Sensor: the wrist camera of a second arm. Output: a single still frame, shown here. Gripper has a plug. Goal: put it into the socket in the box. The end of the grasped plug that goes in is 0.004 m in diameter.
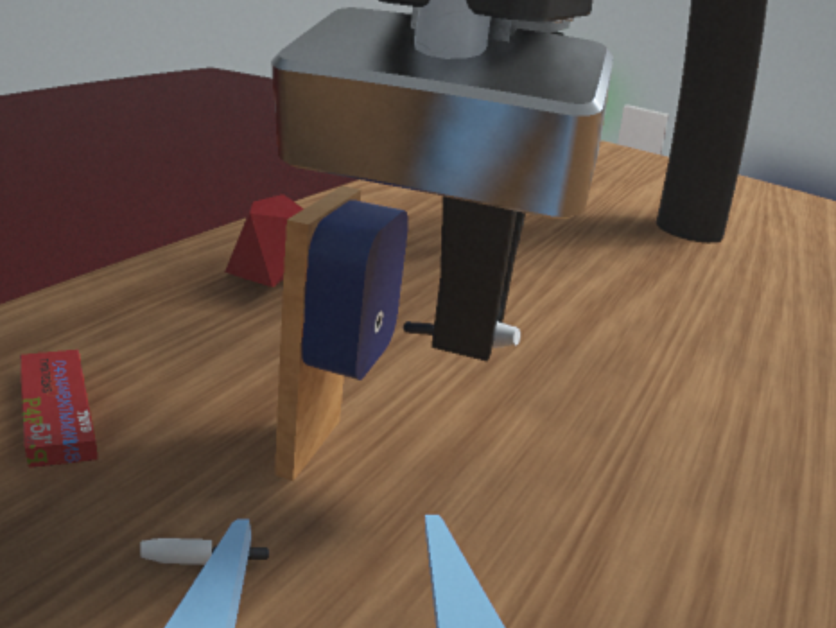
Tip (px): (404, 326)
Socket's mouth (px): (378, 321)
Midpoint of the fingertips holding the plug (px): (467, 340)
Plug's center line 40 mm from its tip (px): (515, 336)
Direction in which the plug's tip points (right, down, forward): [-0.84, -0.02, 0.54]
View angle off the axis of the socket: 75°
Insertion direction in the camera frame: [-0.93, -0.20, 0.31]
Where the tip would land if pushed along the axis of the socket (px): (380, 320)

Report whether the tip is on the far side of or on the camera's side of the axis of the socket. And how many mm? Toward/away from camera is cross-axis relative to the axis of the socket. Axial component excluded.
Unclear from this view: somewhere between 6 mm to the camera's side and 5 mm to the far side. I'd look again from closer, or from another side.

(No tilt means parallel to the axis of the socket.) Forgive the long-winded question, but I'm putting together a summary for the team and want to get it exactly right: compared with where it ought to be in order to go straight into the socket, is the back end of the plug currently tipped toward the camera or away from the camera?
Toward

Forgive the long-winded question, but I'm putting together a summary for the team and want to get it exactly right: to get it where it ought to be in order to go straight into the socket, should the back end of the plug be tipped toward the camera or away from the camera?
Away

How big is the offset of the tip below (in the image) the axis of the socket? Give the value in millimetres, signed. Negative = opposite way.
0

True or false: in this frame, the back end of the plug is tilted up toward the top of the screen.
True

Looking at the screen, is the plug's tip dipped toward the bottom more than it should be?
Yes
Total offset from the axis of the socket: 2 mm
